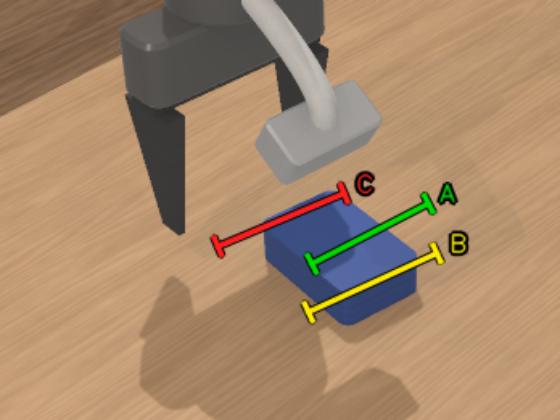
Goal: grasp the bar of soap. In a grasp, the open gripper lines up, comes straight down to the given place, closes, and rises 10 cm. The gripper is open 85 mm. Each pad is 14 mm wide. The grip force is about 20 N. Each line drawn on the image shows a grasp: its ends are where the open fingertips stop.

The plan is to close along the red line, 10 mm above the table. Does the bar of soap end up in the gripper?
No.
